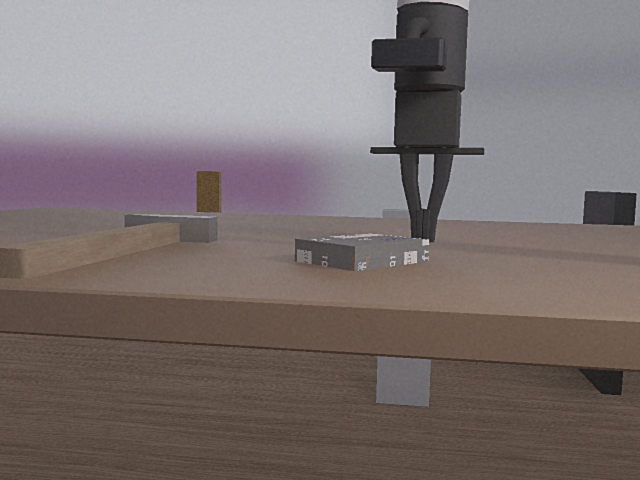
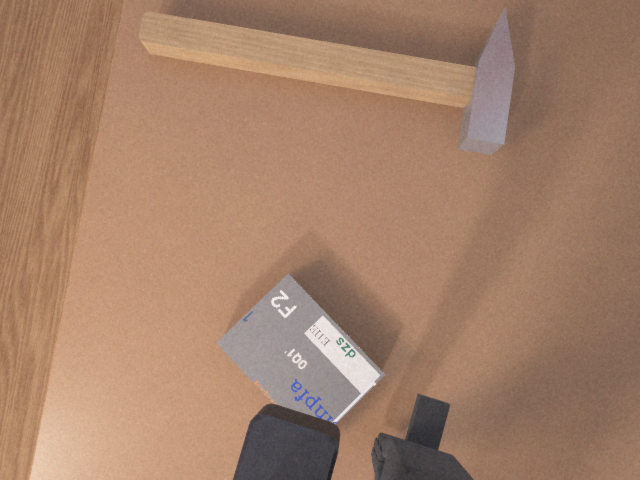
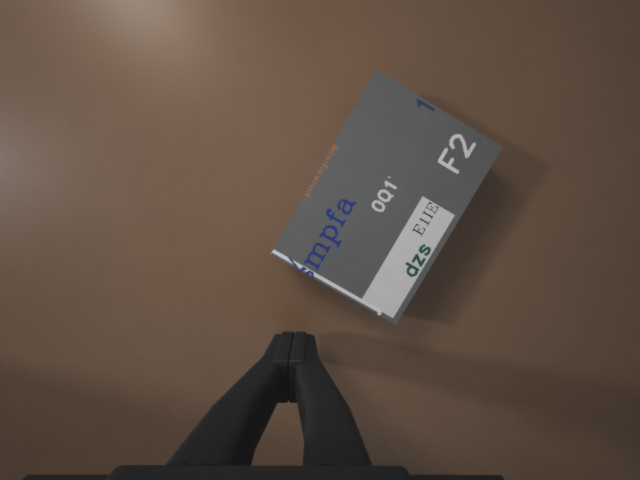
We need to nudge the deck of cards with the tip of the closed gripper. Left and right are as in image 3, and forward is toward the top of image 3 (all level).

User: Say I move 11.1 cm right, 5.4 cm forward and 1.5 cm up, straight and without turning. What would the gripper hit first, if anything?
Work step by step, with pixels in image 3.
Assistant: Path of the gripper's tip: (294, 348) to (540, 244)
Height above the table: 1.2 cm to 2.7 cm
After 3.3 cm, a finger hits the deck of cards at (375, 311).
Answer: The deck of cards
